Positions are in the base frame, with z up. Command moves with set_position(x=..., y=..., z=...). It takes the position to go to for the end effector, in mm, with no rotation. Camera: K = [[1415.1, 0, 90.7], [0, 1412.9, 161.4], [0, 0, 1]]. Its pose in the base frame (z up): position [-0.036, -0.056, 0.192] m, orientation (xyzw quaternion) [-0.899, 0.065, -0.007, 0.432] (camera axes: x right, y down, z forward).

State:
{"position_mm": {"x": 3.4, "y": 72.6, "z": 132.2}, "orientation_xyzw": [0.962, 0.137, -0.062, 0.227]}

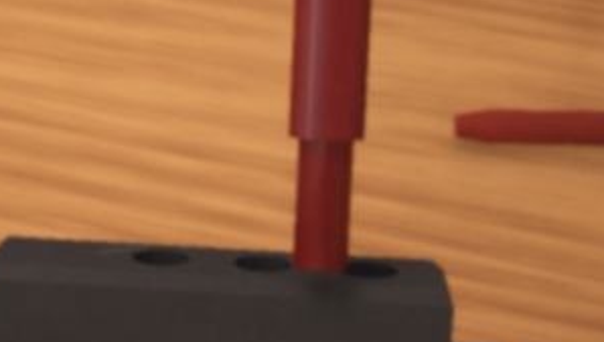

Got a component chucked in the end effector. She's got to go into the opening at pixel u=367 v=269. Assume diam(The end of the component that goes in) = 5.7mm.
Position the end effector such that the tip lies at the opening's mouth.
set_position(x=10.0, y=76.5, z=127.0)

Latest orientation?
[0.962, 0.137, -0.062, 0.227]
